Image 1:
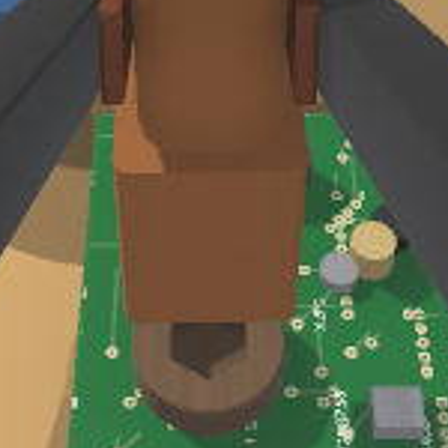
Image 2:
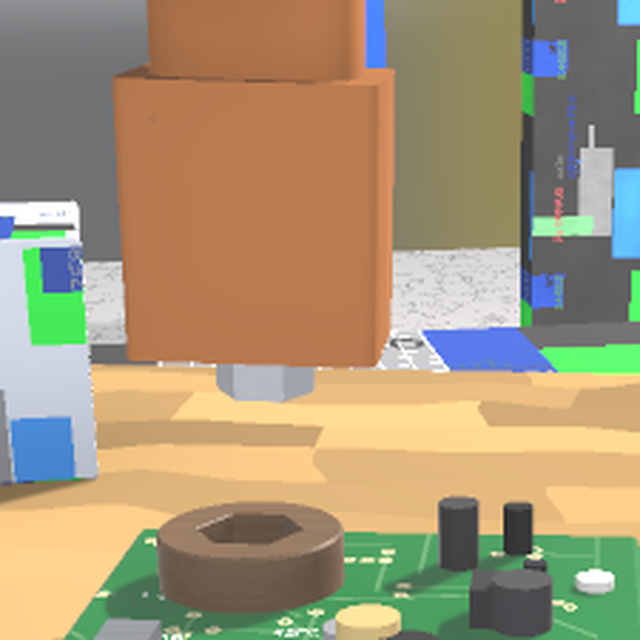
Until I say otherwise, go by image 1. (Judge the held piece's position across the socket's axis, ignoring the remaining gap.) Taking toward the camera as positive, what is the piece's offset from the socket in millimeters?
-2.8 mm
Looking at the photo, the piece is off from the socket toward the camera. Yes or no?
No
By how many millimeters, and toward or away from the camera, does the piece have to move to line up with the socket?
2.8 mm toward the camera.
